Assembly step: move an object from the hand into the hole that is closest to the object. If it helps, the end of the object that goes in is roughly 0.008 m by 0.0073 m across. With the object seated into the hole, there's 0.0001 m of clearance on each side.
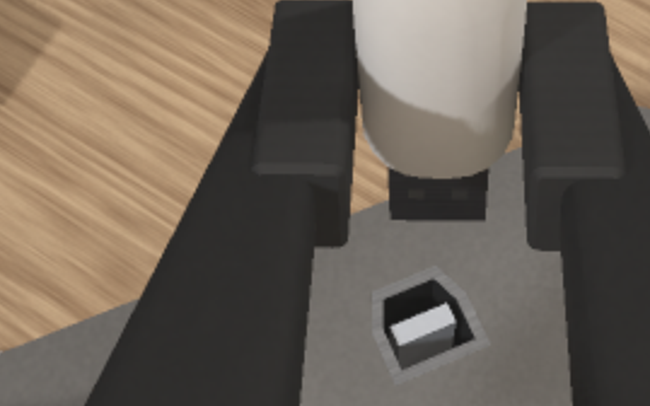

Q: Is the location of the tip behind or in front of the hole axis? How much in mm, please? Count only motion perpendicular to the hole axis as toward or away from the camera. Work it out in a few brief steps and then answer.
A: Tip at (438, 181), hole at (423, 321)
Gap along the axis ≈ 32.7 mm
Pushed straight in, it lands at (423, 320)
Its miss has a component of 1.0 px away from the viewer
Scale that way ≈ 9.47 px/mm
Offset = 1.0 / 9.47 = 0.1 mm
So: 0.1 mm behind
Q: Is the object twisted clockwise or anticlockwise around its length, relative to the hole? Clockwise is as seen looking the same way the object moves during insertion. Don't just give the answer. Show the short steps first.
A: Across its tip, its midline runs from (391, 181) to (484, 182)
Matched to the hole, that would run from (395, 199) to (480, 164)
So it's rolled about 25° clockwise
So: clockwise
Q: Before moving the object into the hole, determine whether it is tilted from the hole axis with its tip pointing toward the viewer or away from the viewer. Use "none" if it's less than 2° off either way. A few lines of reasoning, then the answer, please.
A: If it were straight, the object would be seen about 25° from end-on
It's seen about 24° from end-on
Its top leans 25 - 24 = 1° toward the viewer, so its tip points away from the viewer
So: none
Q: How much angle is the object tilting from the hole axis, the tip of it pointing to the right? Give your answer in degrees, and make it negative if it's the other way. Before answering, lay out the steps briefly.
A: Tip at (438, 181)
20 mm back along its center line: (438, 70)
If it were straight, that would be at (450, 66)
The difference has a component of 11.0 px to the left
At about 13.32 px/mm, that's 11.0 / 13.32 = 0.8 mm
Its top leans asin(0.8 / 20) = 2° that way, so its tip points to the right
So: 2
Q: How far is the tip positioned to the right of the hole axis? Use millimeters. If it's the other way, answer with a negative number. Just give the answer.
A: -0.1
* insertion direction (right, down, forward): [-0.03, 0.58, 0.81]
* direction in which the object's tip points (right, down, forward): [0.01, 0.57, 0.82]
